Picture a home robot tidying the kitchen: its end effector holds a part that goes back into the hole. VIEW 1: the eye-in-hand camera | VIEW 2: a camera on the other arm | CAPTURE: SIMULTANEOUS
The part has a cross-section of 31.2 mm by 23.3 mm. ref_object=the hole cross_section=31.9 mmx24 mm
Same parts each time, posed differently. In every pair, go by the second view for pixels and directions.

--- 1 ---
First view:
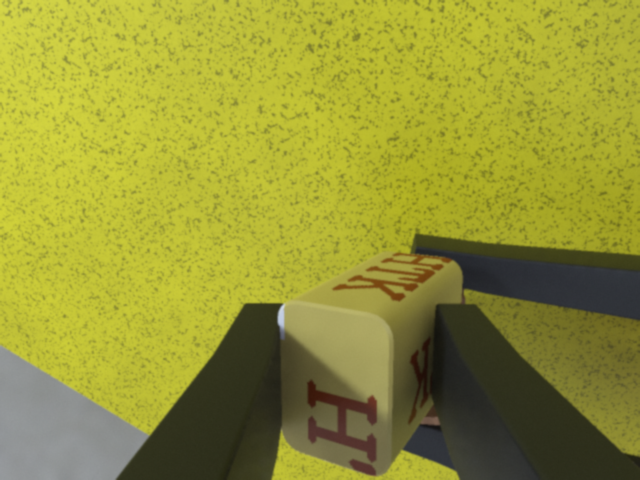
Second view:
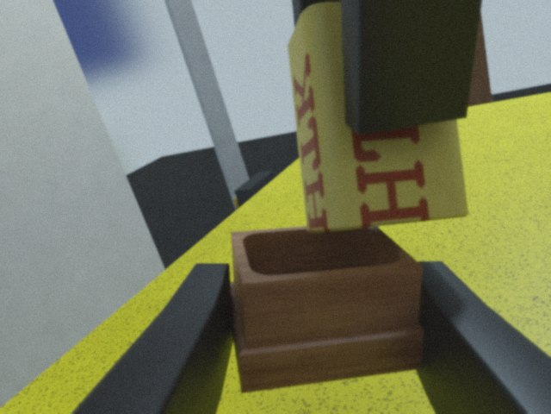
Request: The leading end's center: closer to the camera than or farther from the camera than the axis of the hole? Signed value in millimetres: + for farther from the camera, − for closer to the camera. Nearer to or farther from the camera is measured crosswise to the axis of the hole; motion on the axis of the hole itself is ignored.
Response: +4

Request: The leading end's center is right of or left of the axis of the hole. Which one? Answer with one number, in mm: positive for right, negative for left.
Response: +14

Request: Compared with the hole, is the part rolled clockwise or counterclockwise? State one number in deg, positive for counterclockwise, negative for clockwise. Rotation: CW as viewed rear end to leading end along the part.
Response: 0

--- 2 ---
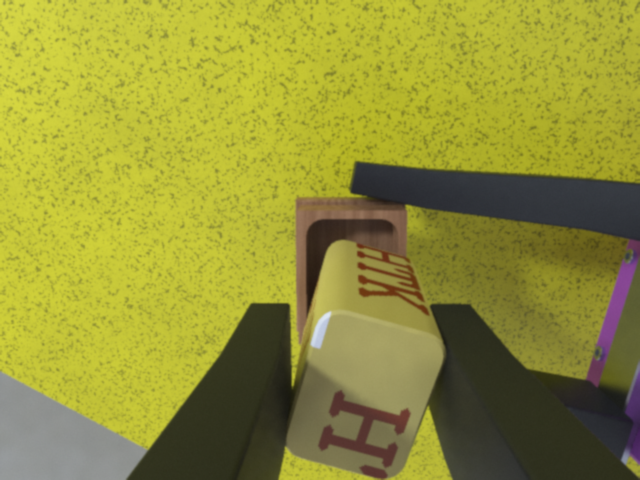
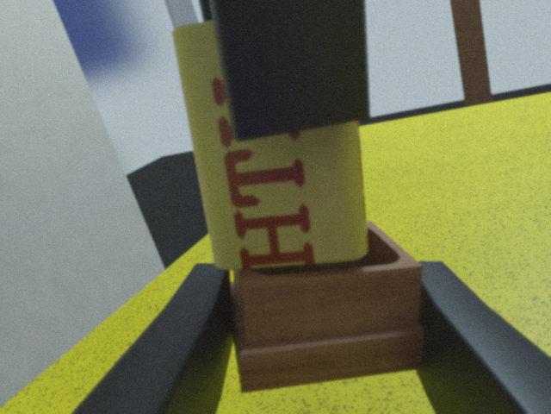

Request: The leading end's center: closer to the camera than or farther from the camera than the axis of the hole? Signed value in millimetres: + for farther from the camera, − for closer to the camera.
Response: -3

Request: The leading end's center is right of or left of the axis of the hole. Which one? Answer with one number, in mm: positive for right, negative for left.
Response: -5

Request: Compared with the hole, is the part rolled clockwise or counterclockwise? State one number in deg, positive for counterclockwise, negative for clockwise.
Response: -16
